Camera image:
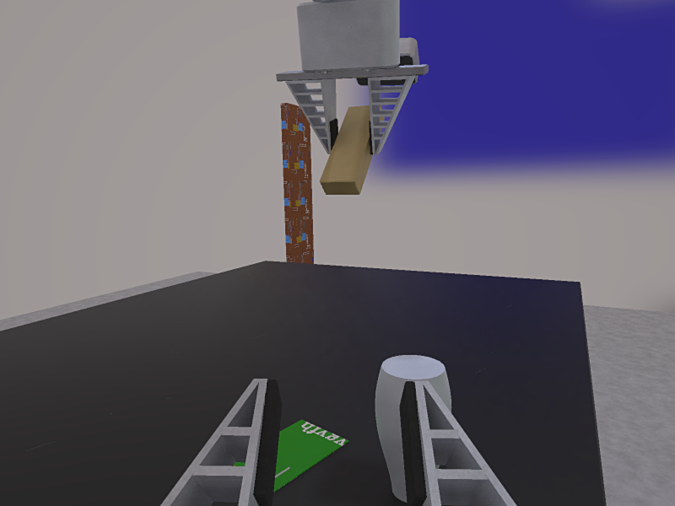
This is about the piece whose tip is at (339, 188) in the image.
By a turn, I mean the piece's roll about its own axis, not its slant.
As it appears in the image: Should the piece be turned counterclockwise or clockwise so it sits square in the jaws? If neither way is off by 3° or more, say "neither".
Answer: clockwise
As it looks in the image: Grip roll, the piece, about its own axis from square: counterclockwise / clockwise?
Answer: counterclockwise
